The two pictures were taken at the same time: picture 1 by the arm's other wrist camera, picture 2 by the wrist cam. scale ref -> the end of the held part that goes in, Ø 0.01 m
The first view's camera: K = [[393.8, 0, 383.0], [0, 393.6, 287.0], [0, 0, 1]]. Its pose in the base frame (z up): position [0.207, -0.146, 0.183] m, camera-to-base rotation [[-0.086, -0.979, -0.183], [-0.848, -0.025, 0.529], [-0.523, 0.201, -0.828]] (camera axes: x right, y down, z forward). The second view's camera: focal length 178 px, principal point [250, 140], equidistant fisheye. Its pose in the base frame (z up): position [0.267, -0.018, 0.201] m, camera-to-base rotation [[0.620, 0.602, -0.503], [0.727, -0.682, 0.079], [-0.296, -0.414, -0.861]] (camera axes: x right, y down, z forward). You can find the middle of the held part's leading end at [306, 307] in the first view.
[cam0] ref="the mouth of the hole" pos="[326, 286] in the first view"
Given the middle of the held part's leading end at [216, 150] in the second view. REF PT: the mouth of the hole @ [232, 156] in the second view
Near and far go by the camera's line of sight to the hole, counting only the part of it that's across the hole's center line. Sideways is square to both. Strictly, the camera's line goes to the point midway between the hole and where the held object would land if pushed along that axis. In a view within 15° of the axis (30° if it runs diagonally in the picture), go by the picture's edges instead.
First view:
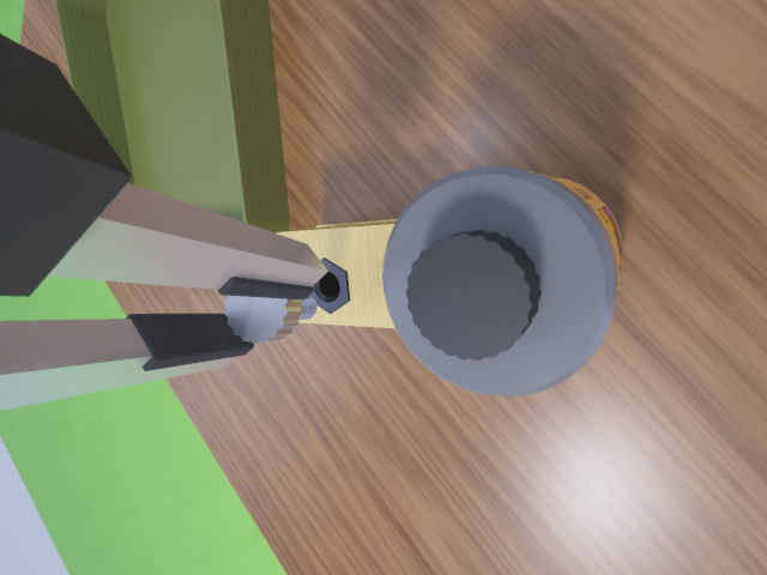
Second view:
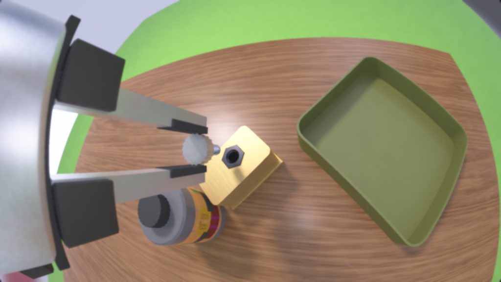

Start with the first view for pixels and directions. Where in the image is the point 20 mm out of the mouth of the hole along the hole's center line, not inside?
[298, 296]

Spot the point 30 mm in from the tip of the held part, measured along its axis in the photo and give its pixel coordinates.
[264, 306]

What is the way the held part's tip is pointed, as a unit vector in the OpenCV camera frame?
[0.30, 0.06, 0.95]

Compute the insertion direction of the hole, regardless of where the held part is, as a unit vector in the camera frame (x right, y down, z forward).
[0.45, -0.20, 0.87]

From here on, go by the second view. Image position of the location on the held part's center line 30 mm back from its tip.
[198, 149]

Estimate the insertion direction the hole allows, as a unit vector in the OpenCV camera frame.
[0.35, 0.36, 0.86]

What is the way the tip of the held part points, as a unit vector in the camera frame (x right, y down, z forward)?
[0.30, 0.06, 0.95]

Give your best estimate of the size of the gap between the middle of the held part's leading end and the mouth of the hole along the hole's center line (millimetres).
21.0 mm

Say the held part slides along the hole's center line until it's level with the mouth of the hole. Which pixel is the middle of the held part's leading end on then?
[226, 156]

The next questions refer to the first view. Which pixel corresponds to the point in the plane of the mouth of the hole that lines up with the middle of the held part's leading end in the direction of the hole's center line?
[335, 296]

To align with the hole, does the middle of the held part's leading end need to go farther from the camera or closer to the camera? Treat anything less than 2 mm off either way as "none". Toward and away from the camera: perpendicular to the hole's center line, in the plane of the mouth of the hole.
farther

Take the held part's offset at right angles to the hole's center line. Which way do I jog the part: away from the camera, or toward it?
away

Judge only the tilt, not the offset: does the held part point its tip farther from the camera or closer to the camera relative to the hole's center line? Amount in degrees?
farther, 14 degrees

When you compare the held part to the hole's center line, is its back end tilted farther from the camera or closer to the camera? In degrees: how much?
closer, 14 degrees

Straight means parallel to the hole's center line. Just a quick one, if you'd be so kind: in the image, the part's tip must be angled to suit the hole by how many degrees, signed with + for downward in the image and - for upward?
-11°

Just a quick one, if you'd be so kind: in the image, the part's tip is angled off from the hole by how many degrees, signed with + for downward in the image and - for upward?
+11°

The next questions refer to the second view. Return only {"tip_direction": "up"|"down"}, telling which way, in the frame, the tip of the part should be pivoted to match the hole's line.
{"tip_direction": "down"}

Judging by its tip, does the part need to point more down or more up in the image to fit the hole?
down

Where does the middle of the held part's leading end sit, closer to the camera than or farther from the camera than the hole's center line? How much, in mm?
farther, 5.5 mm
